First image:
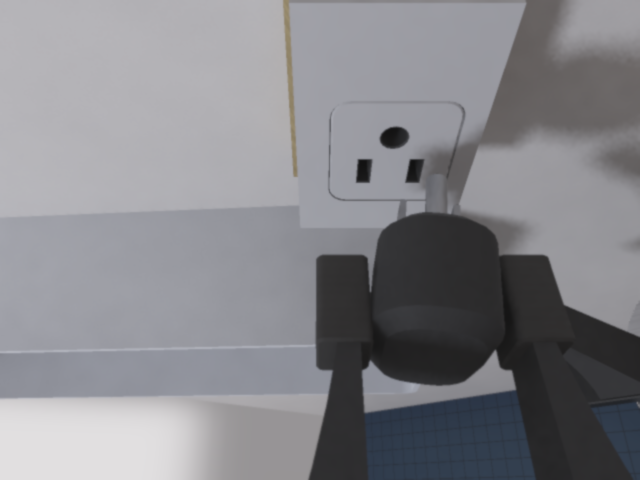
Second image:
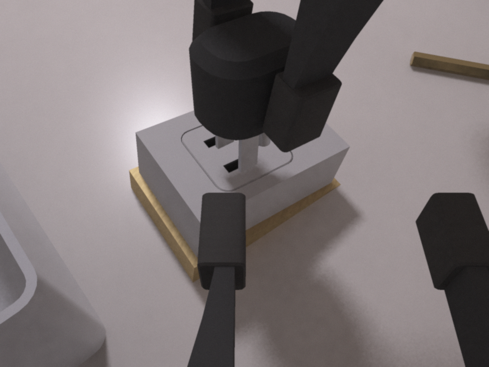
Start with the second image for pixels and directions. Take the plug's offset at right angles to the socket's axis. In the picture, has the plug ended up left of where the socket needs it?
No
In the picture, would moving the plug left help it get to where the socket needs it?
Yes
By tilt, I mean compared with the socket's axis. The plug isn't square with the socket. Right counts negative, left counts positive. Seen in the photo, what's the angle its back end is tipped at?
7°
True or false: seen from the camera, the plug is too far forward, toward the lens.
True
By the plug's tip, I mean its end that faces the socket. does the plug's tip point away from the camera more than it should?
no
